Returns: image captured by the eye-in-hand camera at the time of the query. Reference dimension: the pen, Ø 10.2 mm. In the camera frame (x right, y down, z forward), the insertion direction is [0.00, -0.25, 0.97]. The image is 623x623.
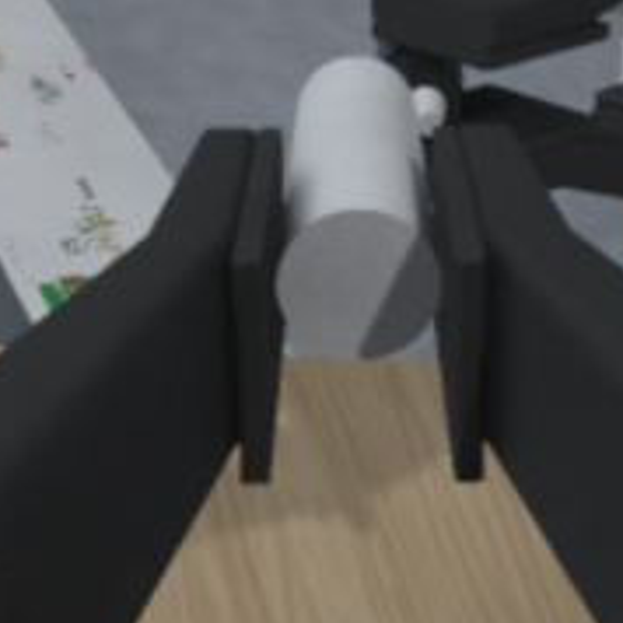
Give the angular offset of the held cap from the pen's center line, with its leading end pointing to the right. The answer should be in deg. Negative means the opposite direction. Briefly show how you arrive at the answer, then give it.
Leading end at (356, 113)
30 mm back along its center line: (358, 206)
If it were straight, that would be at (357, 206)
The difference has a component of 0.2 px to the right
At about 9.88 px/mm, that's 0.2 / 9.88 = 0.0 mm
Its tail end leans asin(0.0 / 30) = 0° that way
So: 0

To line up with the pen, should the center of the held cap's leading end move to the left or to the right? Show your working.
Leading end at (356, 113), pen at (428, 124)
Gap along the axis ≈ 1.0 mm
Pushed straight on, it lands at (356, 110)
Its miss has a component of 70.5 px to the left
Scale that way ≈ 8.1 px/mm
Offset = 70.5 / 8.1 = 8.7 mm
So: Right

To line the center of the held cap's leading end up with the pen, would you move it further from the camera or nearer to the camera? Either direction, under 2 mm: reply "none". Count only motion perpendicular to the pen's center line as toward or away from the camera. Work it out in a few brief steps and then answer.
Leading end at (356, 113), pen at (428, 124)
Gap along the axis ≈ 1.0 mm
Pushed straight on, it lands at (356, 110)
Its miss has a component of 20.1 px nearer to the camera
Scale that way ≈ 7.7 px/mm
Offset = 20.1 / 7.7 = 2.6 mm
So: Further
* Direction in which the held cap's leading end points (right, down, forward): [0.00, -0.25, 0.97]
